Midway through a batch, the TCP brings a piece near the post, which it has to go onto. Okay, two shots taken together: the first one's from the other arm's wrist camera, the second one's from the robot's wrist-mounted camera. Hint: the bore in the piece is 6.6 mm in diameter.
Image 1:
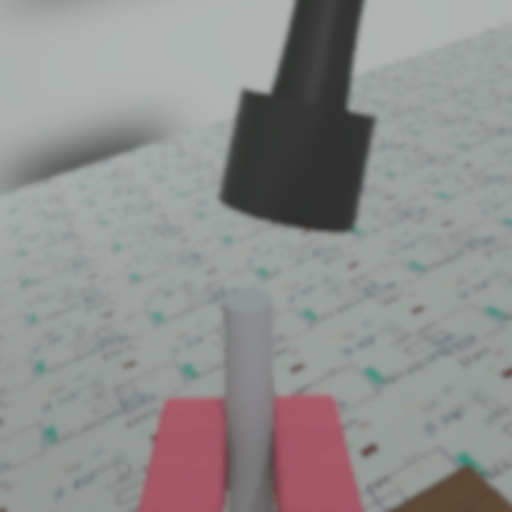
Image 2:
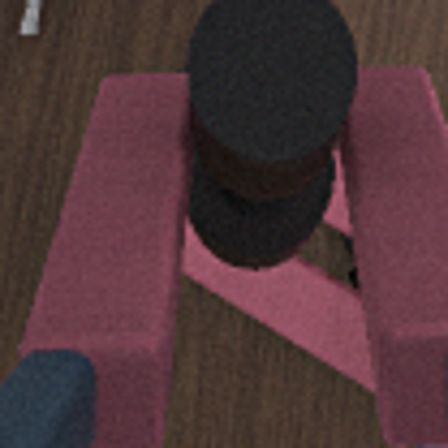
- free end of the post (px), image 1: (247, 299)
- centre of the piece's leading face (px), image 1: (285, 213)
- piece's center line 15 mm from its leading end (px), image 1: (309, 95)
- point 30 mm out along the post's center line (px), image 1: (244, 61)
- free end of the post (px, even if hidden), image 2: (240, 215)
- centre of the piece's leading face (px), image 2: (255, 185)
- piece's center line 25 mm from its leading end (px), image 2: (260, 146)
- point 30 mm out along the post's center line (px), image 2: (268, 275)
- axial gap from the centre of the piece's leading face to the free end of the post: 1.0 cm
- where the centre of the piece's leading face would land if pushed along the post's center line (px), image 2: (246, 171)
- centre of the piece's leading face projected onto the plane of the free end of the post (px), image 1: (285, 292)
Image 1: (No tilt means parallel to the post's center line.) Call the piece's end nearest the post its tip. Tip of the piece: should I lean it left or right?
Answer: Right.
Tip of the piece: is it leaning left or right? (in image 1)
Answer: Left.
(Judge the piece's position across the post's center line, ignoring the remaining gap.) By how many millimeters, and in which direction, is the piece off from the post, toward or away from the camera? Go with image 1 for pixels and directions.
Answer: 2 mm away from the camera
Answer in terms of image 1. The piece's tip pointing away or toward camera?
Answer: toward
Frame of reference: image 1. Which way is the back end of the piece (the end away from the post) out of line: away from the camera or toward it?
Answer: Away from the camera
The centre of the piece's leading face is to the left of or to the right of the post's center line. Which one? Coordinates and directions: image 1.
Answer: right
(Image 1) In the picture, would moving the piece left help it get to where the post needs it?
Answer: Yes
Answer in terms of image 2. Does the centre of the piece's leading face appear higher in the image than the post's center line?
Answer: yes
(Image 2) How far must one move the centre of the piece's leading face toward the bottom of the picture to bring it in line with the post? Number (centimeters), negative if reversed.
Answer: 0.5
